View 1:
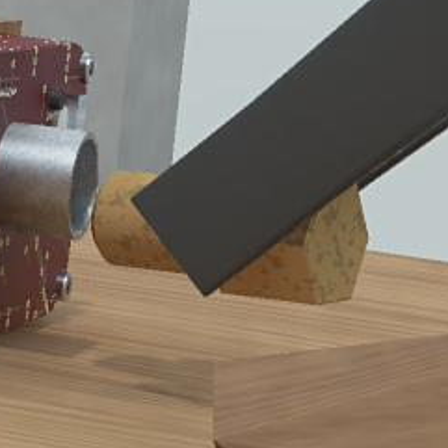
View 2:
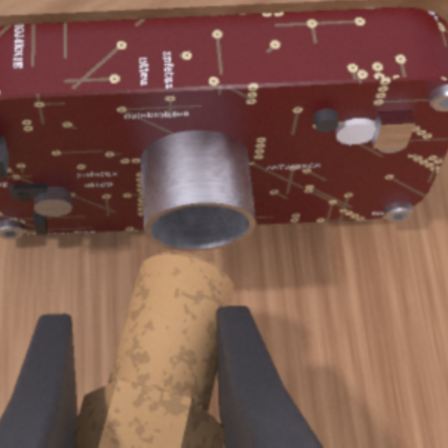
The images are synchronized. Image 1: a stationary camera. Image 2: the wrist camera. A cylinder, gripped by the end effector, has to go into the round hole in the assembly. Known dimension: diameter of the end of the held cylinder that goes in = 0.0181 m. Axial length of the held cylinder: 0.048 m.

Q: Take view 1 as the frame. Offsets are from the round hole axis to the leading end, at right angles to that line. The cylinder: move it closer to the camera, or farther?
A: Farther

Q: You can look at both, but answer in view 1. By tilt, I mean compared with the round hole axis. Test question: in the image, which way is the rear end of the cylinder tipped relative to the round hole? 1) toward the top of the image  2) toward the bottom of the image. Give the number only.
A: 1

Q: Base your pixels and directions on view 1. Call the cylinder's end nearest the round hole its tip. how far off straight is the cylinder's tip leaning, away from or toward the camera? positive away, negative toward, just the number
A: +17°

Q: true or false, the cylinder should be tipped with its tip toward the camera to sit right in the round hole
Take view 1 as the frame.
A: true

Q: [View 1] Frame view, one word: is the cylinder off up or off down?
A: down
